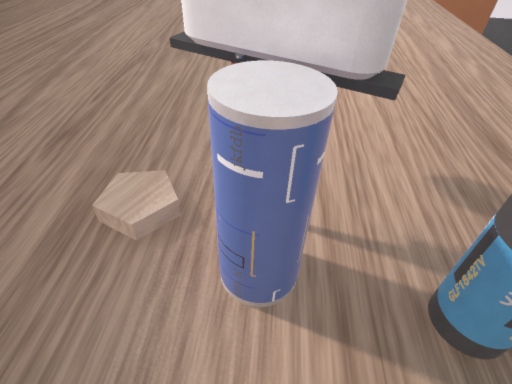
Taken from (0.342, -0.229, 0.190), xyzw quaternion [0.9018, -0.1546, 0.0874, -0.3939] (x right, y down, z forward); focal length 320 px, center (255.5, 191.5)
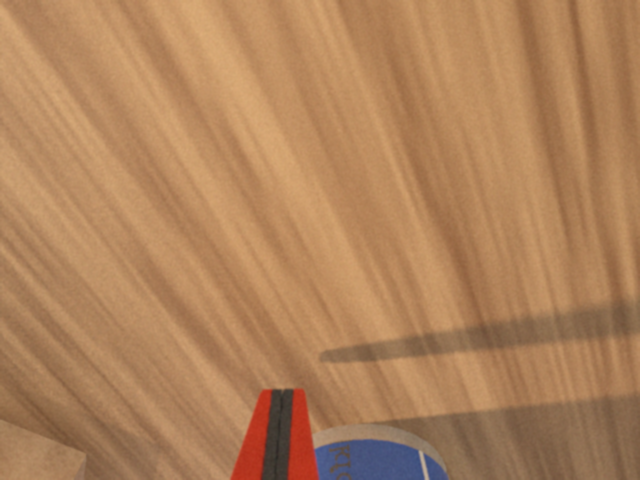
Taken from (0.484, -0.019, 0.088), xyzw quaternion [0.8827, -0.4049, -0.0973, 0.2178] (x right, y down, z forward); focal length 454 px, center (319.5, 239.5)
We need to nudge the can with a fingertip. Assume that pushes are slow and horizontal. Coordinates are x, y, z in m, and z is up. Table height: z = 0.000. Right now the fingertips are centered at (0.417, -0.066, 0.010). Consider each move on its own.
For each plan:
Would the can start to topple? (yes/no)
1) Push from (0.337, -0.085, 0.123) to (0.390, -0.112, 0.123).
yes
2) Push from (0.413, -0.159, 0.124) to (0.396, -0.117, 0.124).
yes
